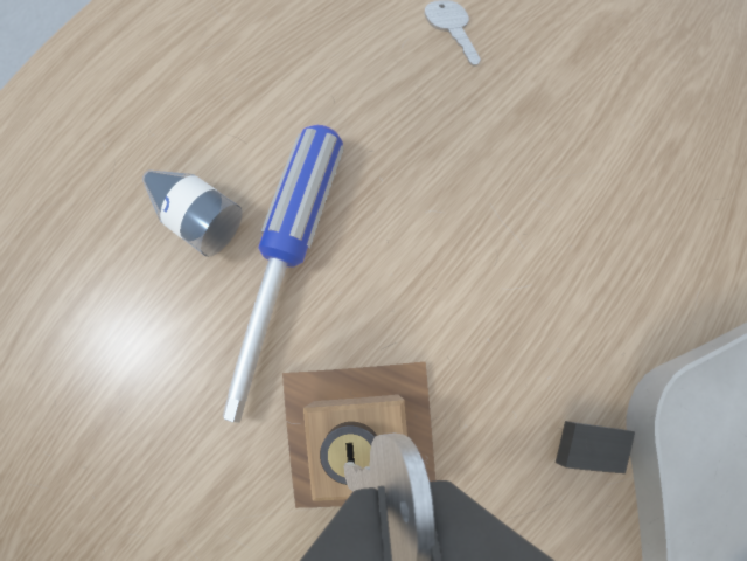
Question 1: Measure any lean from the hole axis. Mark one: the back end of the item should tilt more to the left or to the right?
left
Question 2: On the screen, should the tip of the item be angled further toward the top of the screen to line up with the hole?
Yes
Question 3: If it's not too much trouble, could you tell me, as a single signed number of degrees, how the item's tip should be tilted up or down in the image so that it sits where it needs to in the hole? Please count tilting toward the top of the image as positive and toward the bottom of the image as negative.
+6°
